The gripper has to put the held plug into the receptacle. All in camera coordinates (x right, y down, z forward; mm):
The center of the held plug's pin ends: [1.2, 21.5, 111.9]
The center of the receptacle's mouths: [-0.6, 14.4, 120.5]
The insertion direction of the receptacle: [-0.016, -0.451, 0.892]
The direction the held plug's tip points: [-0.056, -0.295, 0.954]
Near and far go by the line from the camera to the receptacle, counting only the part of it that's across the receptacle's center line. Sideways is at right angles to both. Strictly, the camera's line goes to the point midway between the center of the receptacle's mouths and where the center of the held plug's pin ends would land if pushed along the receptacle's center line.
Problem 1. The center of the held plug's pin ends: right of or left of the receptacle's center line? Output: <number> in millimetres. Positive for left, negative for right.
-2

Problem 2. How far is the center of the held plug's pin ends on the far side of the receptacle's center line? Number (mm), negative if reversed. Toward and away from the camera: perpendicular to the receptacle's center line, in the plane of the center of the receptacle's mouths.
2

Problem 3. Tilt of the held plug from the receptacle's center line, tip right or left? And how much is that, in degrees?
left, 3°

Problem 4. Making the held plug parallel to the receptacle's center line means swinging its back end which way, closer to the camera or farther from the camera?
farther
